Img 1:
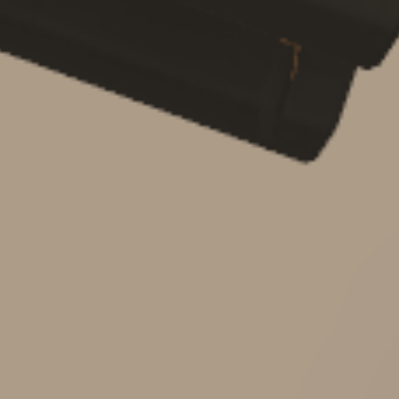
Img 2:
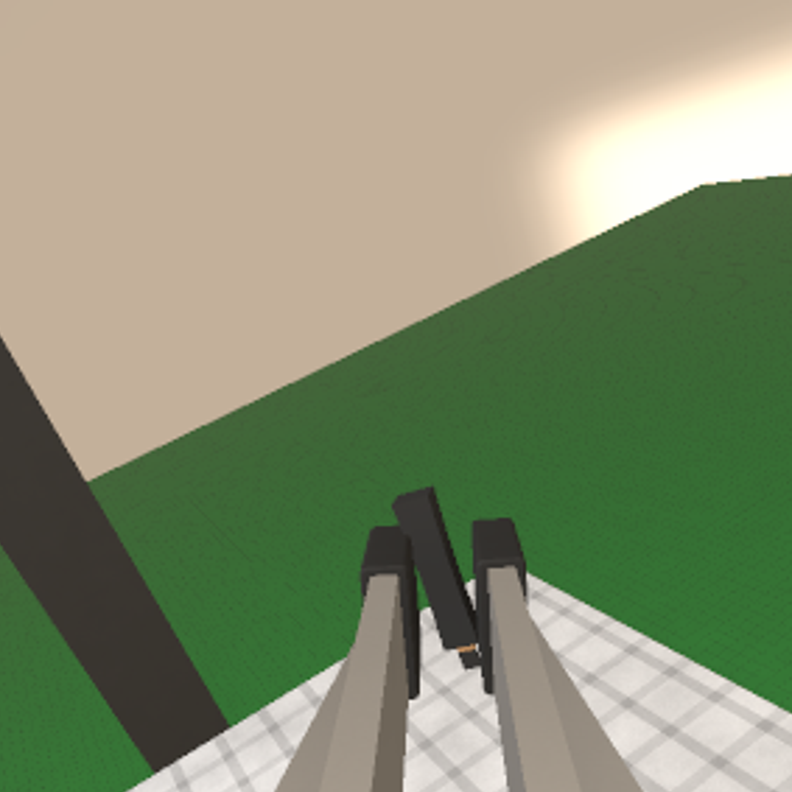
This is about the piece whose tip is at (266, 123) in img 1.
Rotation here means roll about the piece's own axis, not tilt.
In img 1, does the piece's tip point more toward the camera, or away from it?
Toward
